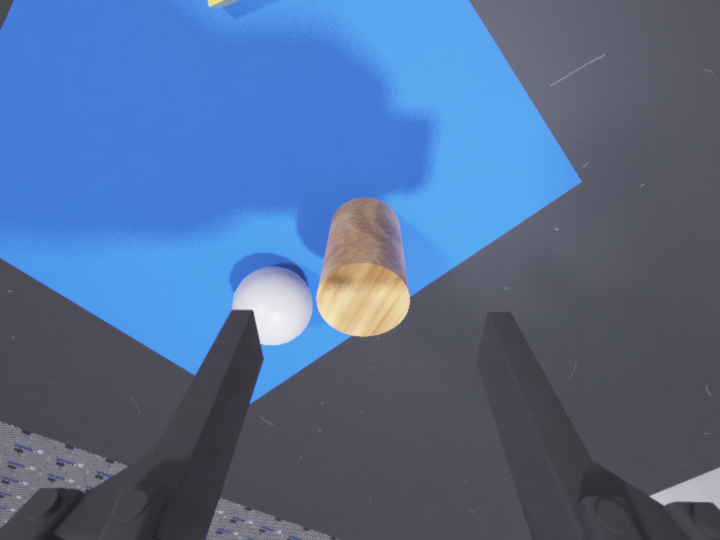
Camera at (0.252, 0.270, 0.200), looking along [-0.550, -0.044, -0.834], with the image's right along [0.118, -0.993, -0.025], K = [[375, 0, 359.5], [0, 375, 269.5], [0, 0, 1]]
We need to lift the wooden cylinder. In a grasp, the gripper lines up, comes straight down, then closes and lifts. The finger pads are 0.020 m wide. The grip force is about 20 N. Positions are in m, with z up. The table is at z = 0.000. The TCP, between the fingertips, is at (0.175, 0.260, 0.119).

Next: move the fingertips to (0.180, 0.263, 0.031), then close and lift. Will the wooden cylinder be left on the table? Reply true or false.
true

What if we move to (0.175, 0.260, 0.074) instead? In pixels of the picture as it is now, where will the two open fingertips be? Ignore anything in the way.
(286, 258) and (453, 258)

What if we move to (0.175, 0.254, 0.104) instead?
(286, 306) and (487, 308)

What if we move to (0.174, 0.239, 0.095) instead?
(333, 296) and (521, 297)

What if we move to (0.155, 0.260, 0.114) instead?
(263, 369) and (461, 372)

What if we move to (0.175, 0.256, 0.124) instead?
(266, 351) and (499, 354)

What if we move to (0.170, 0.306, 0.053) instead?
(192, 228) and (339, 229)

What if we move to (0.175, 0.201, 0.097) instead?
(439, 310) and (629, 312)

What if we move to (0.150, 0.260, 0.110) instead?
(267, 369) and (454, 372)
